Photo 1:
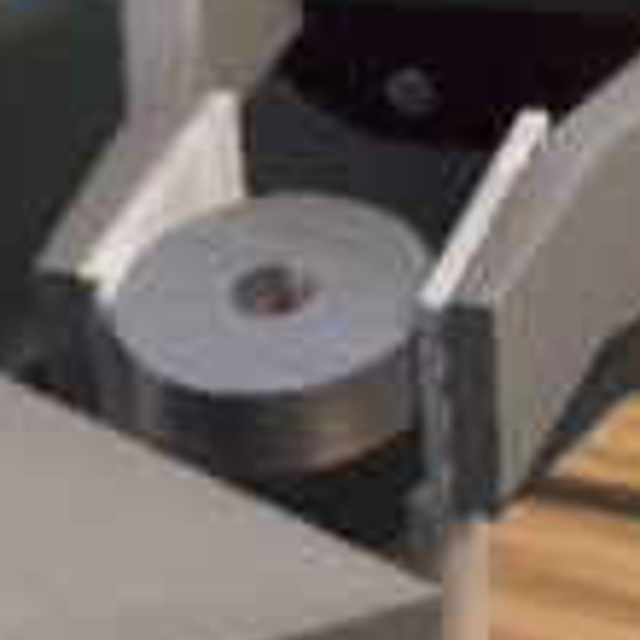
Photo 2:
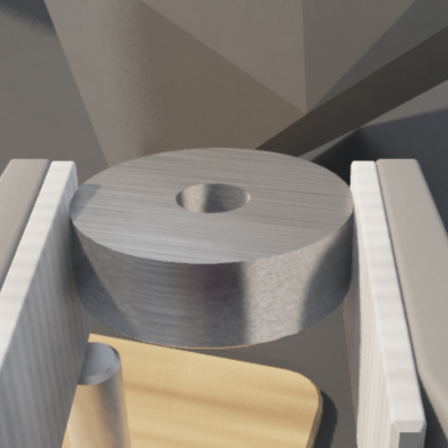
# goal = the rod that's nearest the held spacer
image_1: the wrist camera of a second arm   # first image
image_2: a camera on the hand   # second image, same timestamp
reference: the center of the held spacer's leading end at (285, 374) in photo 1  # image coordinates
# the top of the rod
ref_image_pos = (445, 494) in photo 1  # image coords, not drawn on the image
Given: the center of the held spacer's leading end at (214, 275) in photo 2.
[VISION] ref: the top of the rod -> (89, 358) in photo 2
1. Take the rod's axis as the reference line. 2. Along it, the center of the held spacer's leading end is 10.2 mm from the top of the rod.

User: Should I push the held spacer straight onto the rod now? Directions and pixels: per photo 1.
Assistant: Not yet. Tilt the held spacer's top 2.9° right and 9.1° away from the camera, pivoting on its bottom. Move the held spacer 13 mm right and 3 mm towards the camera. Then guide it straight on.
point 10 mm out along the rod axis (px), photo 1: (440, 386)
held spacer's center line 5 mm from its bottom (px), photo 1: (277, 324)
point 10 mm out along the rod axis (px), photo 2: (77, 281)
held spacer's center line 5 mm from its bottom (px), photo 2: (213, 229)
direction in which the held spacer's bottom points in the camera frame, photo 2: [0.00, 0.91, 0.41]
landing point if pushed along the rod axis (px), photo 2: (218, 354)
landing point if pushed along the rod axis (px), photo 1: (294, 483)
